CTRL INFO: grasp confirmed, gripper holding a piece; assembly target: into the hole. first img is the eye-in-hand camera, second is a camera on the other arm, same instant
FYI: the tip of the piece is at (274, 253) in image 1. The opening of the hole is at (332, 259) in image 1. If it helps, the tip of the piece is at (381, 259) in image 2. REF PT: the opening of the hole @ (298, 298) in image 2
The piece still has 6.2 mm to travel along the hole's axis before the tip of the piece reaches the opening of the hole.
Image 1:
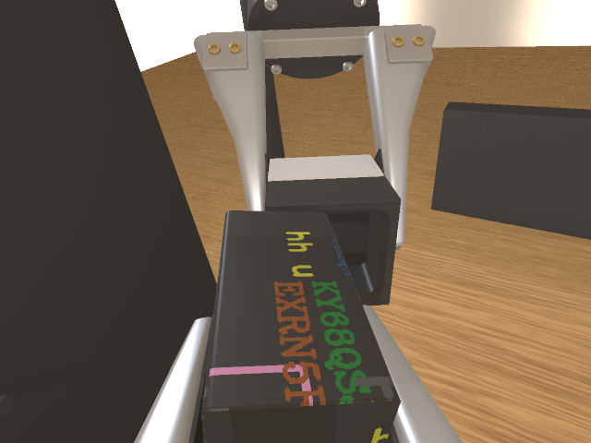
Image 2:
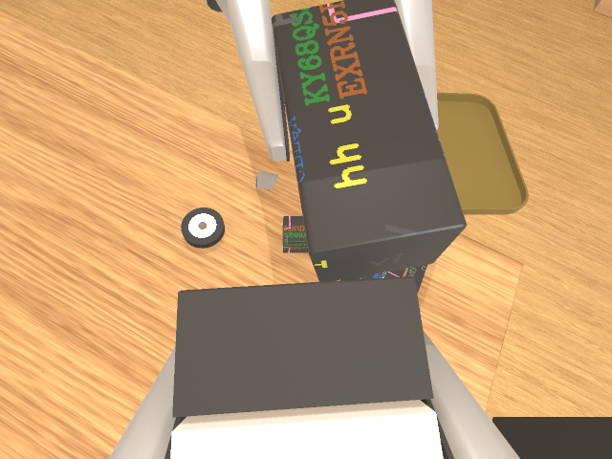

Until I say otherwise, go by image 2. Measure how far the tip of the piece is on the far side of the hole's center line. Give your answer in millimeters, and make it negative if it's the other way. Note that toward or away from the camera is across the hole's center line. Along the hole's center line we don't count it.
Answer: -5.5

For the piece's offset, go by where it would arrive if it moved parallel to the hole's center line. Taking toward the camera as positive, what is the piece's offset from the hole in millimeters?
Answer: 5.5 mm

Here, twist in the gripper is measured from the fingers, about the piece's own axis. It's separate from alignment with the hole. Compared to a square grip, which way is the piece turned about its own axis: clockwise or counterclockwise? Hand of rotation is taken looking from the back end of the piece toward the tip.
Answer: clockwise

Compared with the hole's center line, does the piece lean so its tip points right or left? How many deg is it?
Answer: 5° right

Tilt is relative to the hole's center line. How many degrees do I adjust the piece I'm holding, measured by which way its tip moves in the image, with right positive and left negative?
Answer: -5°

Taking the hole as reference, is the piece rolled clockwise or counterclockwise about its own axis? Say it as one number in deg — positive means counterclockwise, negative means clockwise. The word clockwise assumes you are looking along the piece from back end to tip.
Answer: -7
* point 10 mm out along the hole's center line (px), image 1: (336, 278)
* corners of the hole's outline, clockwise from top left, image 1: (281, 219), (384, 214), (377, 295), (286, 299)
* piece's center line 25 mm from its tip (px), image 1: (281, 312)
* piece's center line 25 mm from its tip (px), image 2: (357, 158)
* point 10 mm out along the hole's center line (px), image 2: (295, 255)
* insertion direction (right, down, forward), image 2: [0.06, 0.95, -0.31]
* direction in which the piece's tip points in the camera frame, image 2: [0.15, 0.93, -0.34]
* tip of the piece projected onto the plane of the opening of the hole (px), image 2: (385, 288)
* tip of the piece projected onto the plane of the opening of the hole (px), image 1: (275, 242)
